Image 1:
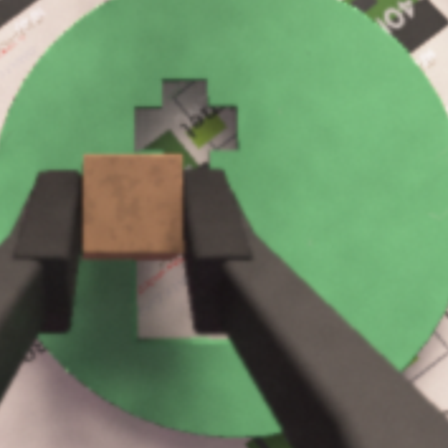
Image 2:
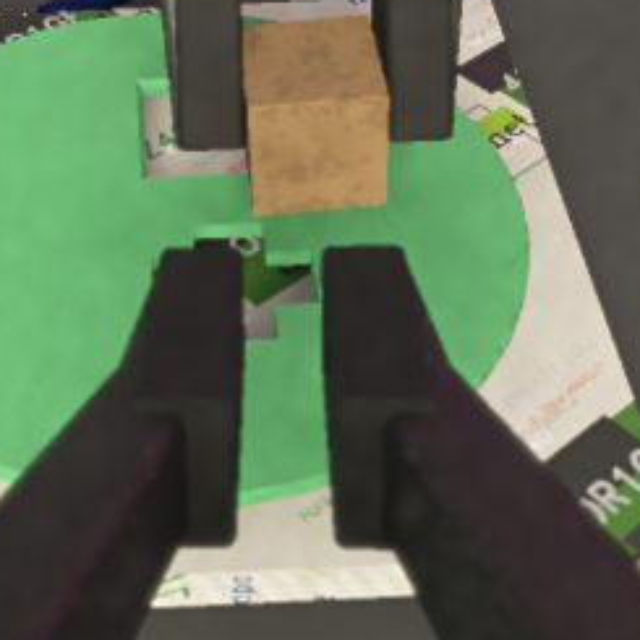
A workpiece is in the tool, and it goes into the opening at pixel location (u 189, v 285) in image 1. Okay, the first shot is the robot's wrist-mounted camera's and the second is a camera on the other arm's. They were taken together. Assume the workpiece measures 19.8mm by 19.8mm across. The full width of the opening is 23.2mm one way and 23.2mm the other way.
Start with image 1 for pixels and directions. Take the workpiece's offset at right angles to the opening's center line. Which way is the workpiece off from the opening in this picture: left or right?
left

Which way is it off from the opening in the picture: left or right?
Left

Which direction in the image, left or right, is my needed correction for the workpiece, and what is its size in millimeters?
Right, 13.6 mm

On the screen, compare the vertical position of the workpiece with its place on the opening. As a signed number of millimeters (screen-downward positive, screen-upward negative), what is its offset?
-15.4 mm

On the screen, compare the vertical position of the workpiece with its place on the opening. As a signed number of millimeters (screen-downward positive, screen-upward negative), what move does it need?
+15.4 mm

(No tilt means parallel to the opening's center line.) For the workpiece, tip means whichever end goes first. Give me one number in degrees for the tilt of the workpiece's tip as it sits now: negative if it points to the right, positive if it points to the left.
+4°
